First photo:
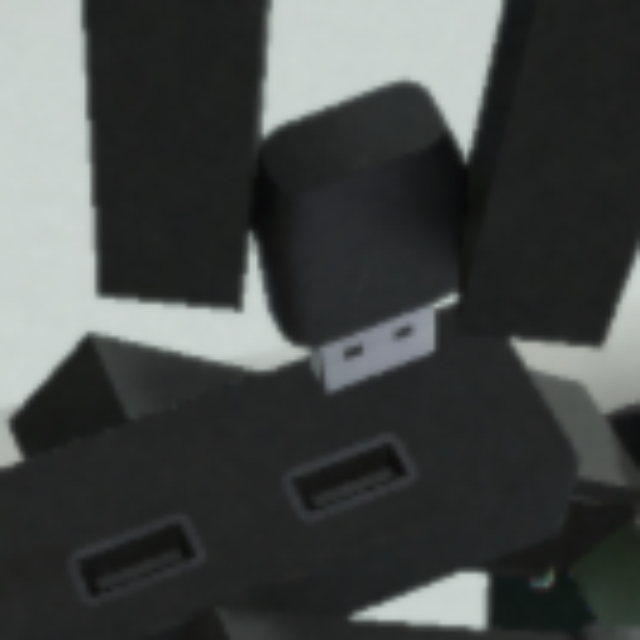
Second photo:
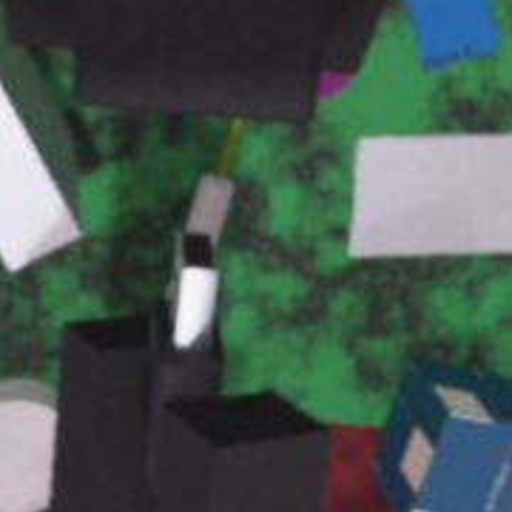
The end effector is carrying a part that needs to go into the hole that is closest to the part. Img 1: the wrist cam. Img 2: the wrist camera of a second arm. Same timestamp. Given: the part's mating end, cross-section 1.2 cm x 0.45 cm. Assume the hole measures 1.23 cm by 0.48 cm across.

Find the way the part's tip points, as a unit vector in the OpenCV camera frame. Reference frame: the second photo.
[0.08, -0.93, -0.35]
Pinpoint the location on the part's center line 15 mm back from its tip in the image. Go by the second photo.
(185, 348)
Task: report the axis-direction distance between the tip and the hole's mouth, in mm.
22.2
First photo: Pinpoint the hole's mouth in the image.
(349, 477)
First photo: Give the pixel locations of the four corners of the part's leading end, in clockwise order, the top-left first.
(308, 359), (418, 316), (436, 351), (325, 394)
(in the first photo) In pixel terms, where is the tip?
(372, 355)
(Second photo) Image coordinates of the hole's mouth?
(218, 82)
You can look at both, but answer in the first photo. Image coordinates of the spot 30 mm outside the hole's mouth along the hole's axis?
(362, 319)
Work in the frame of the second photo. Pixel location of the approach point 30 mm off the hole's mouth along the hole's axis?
(194, 300)
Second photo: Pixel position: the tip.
(197, 249)
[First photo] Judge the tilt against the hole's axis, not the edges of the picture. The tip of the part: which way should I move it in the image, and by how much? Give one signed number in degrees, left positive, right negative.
5°
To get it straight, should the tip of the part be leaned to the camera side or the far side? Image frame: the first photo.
Lean it 3° to the camera side.
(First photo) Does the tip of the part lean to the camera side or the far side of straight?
It leans to the far side, by 3°.
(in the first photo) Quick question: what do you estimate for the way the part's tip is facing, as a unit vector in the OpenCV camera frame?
[0.12, 0.46, 0.88]
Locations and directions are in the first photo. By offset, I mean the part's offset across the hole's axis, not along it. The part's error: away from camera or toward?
Away from the camera.
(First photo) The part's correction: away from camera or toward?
Toward the camera.
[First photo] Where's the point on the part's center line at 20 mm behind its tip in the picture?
(361, 237)
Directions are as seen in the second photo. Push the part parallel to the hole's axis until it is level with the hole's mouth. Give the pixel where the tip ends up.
(215, 84)
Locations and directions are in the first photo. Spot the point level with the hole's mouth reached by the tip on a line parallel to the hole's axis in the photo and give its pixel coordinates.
(362, 468)
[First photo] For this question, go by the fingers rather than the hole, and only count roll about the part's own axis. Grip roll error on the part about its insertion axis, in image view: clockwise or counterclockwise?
counterclockwise
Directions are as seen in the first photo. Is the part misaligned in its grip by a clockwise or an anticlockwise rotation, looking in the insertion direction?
Anticlockwise
